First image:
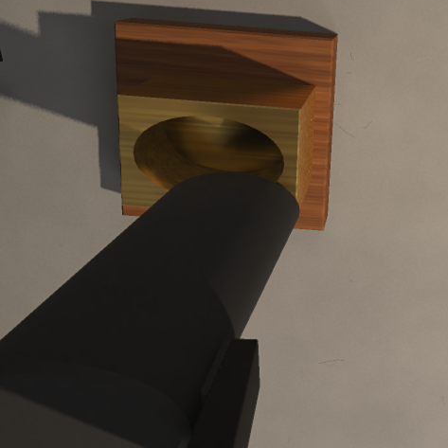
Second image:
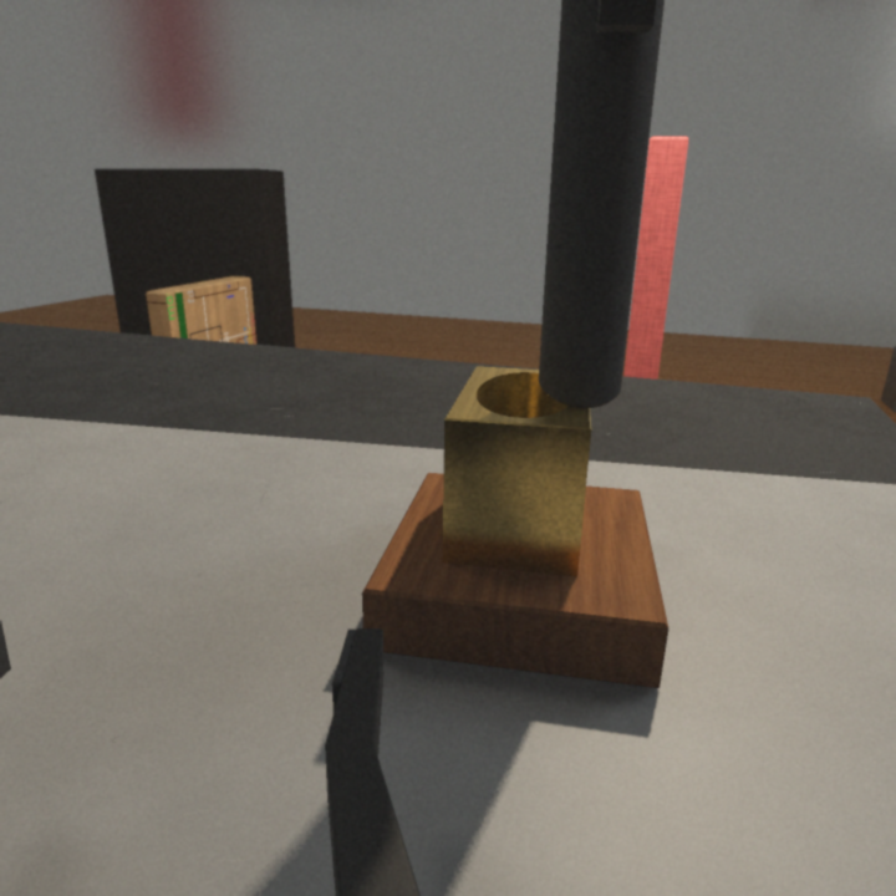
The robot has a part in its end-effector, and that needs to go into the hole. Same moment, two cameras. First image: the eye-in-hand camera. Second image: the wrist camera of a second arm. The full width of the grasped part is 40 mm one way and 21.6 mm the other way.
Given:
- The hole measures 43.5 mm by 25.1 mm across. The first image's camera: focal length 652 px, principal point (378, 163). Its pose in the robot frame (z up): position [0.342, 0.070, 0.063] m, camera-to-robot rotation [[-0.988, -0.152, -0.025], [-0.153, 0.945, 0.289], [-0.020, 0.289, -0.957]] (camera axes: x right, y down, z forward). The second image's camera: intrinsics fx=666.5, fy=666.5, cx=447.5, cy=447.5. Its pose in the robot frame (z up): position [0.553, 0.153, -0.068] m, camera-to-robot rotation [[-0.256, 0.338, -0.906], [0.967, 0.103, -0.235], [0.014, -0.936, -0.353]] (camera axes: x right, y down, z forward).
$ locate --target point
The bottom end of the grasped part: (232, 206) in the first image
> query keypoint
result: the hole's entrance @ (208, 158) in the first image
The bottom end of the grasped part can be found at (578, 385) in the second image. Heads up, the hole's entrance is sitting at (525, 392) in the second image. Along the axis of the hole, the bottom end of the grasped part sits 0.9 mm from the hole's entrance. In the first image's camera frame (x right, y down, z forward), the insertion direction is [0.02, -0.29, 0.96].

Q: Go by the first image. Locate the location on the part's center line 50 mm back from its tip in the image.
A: (170, 286)
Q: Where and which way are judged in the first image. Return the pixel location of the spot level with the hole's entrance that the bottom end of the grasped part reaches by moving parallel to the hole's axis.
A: (233, 205)
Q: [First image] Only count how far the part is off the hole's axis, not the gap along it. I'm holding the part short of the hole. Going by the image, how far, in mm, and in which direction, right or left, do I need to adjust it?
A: 6 mm, left
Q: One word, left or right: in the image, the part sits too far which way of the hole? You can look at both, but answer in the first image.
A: right
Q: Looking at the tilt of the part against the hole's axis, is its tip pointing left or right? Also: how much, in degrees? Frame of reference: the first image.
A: right, 2°
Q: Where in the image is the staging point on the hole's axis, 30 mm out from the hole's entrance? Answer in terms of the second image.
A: (531, 274)
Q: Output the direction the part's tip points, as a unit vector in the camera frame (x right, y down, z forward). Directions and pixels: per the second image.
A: [-0.01, 0.92, 0.39]
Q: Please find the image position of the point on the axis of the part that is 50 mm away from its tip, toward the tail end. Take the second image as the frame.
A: (596, 183)
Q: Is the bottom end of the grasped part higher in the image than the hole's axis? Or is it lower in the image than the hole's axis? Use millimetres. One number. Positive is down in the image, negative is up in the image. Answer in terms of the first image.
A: 14
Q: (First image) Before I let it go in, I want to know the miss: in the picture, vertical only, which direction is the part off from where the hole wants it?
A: Down
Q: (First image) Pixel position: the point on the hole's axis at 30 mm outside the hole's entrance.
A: (175, 193)
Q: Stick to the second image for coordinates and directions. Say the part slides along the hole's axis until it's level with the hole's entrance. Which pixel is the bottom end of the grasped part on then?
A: (578, 388)
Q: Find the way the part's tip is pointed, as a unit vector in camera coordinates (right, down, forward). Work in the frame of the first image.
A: [0.06, -0.29, 0.96]
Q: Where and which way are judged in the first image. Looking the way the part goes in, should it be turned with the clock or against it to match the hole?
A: With it
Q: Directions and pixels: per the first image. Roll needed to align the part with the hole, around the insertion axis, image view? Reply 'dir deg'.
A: cw 3
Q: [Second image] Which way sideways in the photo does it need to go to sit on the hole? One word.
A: left
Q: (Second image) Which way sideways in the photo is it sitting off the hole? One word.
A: right
